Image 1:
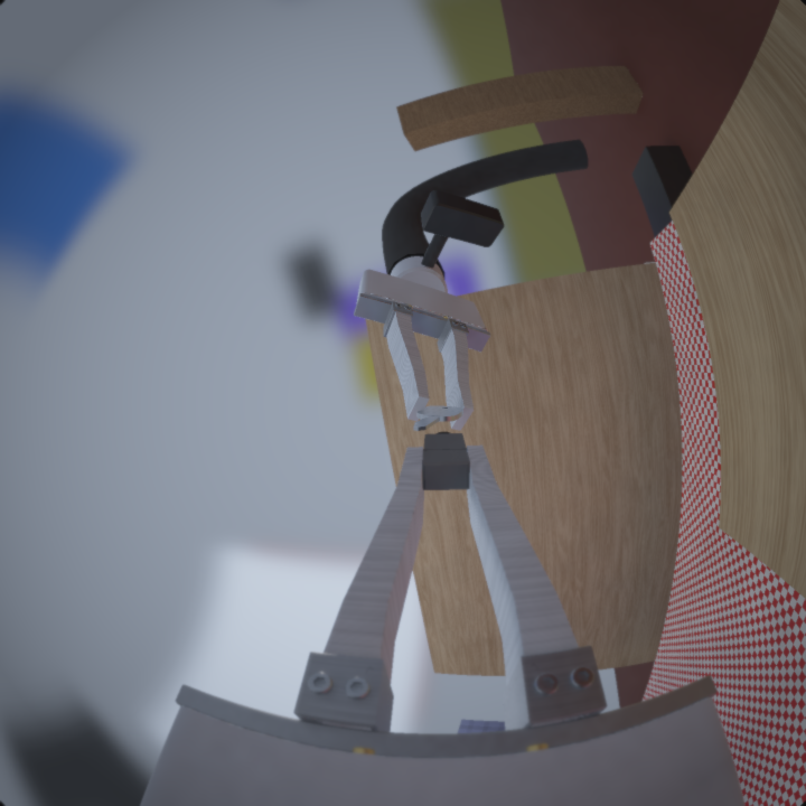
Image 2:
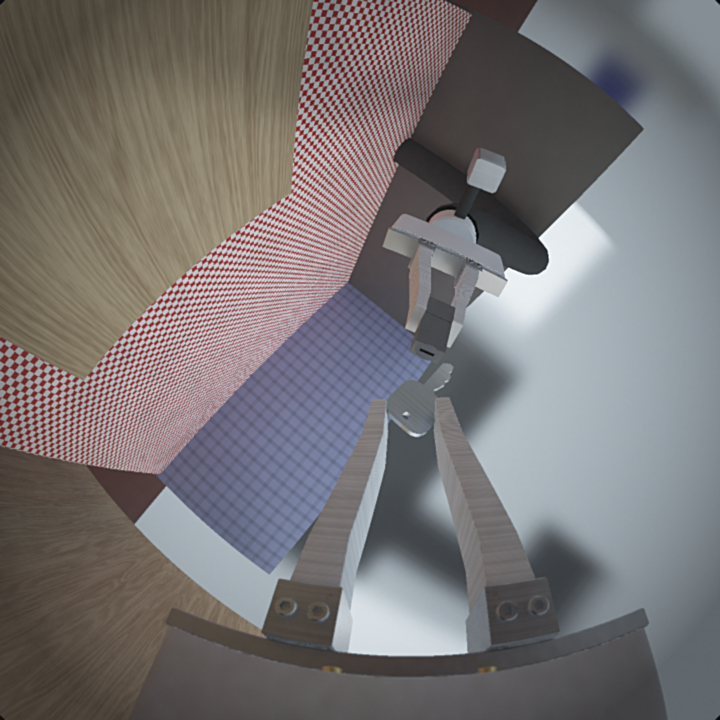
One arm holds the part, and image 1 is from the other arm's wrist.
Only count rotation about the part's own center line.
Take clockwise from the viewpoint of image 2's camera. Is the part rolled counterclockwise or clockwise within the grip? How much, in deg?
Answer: clockwise, 21°
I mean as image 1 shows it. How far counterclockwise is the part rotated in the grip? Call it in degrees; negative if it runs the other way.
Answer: +21
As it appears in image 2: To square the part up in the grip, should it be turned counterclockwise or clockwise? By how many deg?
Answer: counterclockwise, 21°
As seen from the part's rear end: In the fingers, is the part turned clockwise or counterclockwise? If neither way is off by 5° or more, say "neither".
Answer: clockwise
